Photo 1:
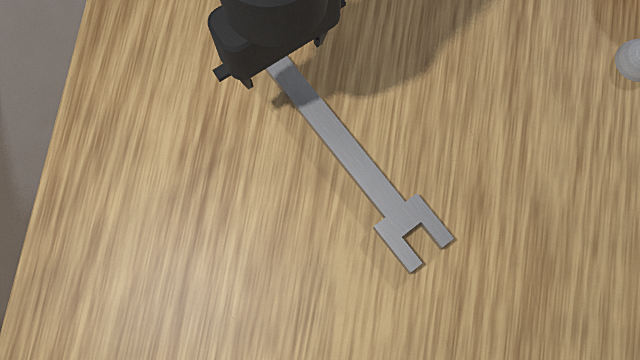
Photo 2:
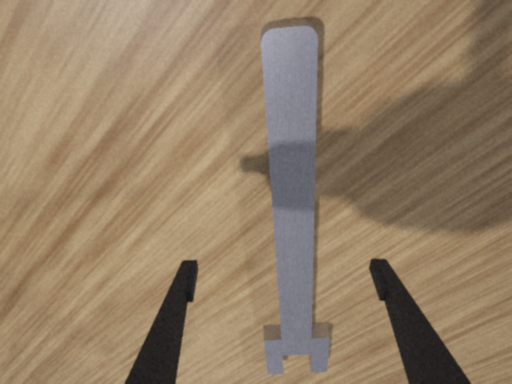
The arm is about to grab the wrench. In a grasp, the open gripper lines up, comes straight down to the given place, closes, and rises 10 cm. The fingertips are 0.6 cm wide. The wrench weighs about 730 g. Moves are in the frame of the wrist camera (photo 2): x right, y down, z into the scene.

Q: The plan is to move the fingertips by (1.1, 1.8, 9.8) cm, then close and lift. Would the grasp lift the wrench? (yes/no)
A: yes

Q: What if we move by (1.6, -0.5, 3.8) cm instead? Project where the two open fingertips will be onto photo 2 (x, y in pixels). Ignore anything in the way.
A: (243, 237) and (377, 236)

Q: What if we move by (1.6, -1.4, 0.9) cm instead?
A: (241, 223) and (401, 222)

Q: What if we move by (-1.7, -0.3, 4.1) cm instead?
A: (176, 241) and (307, 240)

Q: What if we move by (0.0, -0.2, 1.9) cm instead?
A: (205, 251) and (355, 249)
